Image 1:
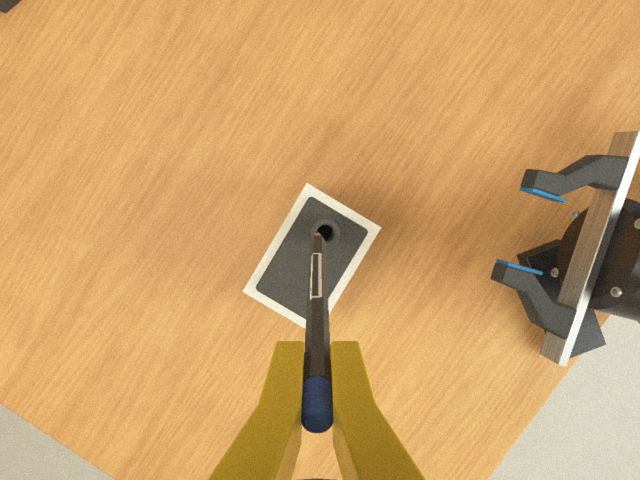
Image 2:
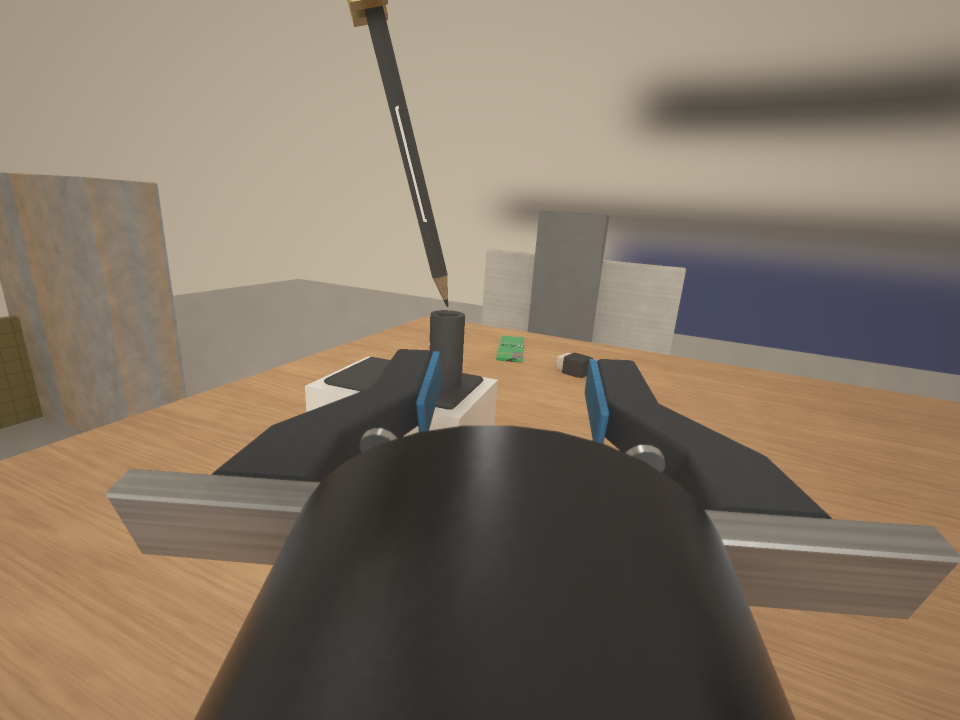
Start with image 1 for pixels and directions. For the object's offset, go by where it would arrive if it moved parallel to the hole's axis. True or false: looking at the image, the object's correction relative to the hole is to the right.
True
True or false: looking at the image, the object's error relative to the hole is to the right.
False
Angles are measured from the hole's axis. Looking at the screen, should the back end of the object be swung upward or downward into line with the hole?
upward
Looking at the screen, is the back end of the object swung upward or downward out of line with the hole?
downward
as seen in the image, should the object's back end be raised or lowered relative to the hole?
it should be raised.
